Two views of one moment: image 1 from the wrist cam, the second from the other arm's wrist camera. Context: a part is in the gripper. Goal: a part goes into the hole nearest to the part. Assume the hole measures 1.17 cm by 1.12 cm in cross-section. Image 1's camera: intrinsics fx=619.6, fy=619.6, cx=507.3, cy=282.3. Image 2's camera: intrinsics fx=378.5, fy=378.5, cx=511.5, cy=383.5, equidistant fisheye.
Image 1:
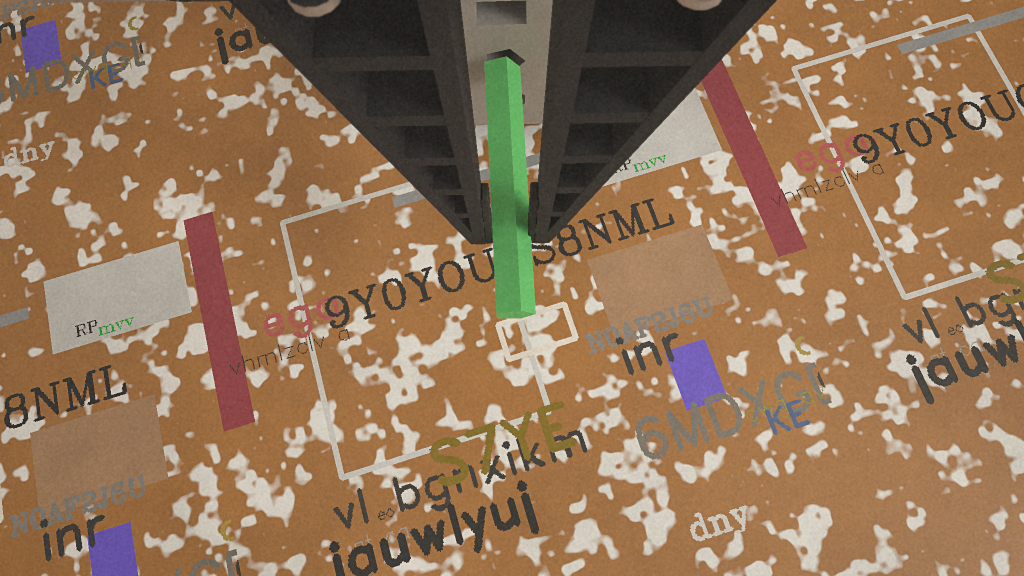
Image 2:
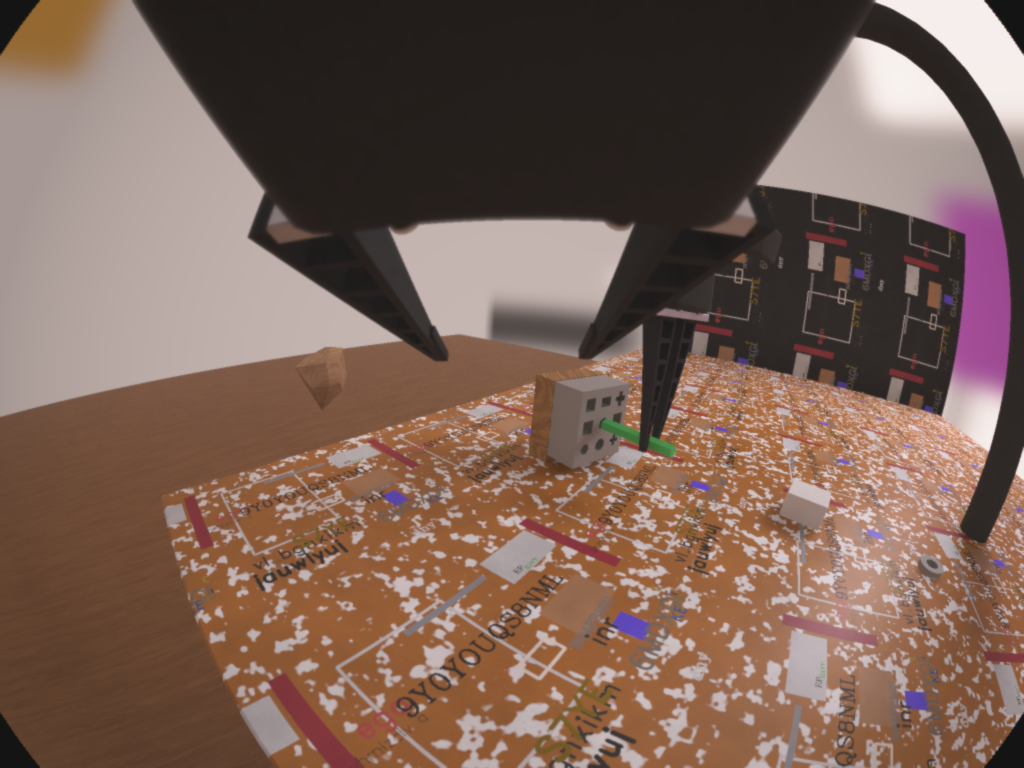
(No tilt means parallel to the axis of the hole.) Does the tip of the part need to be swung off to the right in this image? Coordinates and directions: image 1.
Yes.
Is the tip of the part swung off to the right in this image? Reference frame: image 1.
No.
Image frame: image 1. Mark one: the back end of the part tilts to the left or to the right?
right
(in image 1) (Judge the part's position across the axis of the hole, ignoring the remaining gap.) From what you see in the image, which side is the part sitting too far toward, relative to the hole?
The left
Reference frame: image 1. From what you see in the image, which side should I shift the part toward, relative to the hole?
The right
